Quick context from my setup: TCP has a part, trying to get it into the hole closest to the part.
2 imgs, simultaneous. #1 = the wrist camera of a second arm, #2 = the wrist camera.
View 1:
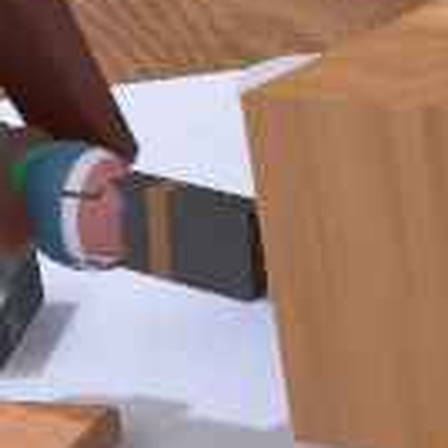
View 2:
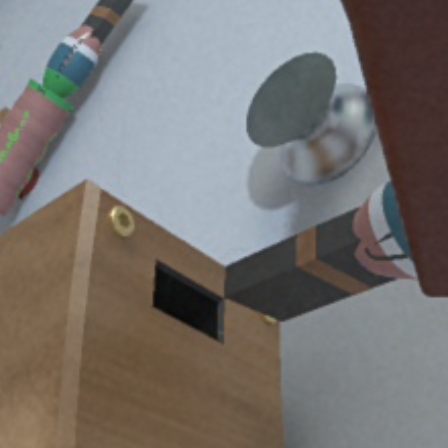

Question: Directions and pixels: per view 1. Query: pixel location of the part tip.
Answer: (262, 253)
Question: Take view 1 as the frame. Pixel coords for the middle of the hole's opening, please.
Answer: (311, 228)
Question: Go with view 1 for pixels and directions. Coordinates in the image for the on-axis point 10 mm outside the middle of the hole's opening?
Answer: (248, 221)
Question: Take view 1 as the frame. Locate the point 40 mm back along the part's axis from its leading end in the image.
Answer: (45, 197)
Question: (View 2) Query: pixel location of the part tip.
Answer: (252, 295)
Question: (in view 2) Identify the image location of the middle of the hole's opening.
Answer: (190, 302)
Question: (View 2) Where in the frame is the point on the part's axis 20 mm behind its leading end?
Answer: (359, 252)
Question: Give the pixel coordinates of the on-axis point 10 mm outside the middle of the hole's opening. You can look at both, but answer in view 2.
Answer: (240, 280)
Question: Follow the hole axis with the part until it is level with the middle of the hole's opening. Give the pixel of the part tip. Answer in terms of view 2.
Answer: (209, 314)
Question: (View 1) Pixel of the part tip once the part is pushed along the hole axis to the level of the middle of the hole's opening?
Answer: (317, 260)
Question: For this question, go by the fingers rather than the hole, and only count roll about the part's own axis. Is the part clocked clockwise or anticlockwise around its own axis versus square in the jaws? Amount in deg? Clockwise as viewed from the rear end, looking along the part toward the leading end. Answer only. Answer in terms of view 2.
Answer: anticlockwise, 14°
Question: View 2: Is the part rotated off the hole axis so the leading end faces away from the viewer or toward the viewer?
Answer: away
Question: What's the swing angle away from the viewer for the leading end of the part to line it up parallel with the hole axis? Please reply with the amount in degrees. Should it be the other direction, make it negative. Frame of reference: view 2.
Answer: -6
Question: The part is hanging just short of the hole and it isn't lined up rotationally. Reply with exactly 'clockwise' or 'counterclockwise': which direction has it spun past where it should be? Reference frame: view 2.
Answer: counterclockwise
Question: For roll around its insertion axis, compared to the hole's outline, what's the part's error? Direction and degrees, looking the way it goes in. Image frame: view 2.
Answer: Counterclockwise 3°
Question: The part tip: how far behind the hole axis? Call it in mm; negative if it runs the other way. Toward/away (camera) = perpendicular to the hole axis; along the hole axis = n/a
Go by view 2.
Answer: 3
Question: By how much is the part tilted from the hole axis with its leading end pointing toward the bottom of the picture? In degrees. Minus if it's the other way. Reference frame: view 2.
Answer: 0
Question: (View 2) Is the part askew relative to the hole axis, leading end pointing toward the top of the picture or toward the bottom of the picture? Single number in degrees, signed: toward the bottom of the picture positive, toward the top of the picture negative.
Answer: 0
